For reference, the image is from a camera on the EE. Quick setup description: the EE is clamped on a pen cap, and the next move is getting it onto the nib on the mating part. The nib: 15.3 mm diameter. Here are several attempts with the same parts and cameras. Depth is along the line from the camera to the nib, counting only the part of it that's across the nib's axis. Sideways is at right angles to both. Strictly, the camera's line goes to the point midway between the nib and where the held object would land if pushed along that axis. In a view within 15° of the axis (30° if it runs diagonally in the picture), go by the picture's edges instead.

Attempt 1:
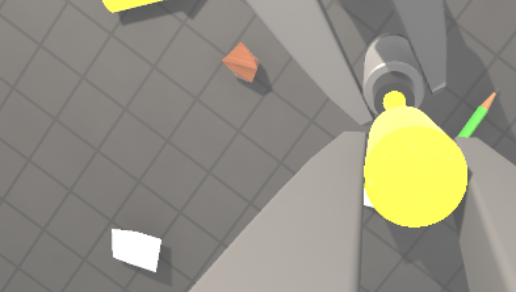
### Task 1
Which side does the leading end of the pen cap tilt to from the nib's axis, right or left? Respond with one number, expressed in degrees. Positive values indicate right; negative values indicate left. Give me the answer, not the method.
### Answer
-2

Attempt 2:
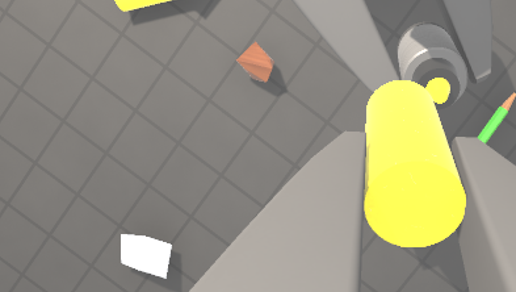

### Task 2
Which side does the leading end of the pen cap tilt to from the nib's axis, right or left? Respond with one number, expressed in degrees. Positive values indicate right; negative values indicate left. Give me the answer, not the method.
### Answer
-1

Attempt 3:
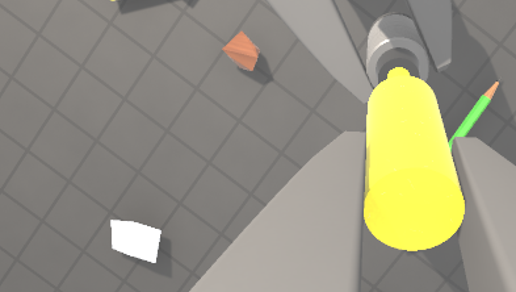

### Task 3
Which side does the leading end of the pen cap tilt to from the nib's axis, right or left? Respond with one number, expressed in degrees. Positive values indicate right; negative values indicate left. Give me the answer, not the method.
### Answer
0

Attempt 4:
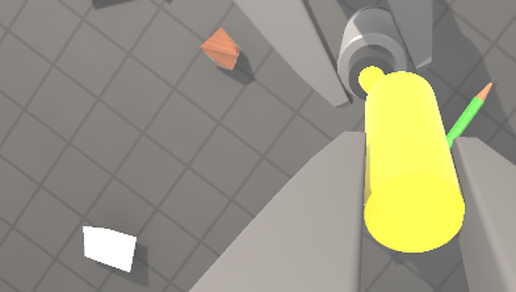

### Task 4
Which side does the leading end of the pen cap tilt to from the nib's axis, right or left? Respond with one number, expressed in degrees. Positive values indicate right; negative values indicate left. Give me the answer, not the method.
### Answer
-1

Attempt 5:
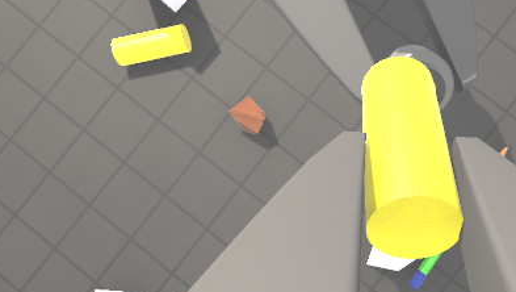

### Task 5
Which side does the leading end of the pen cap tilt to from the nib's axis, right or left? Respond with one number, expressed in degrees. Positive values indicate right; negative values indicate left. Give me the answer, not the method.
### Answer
-2

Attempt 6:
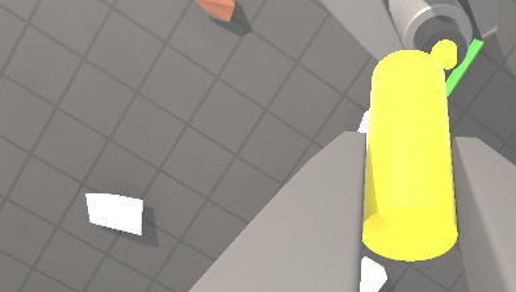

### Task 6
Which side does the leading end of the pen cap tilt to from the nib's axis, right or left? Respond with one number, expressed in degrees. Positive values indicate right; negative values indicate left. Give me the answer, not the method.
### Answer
12
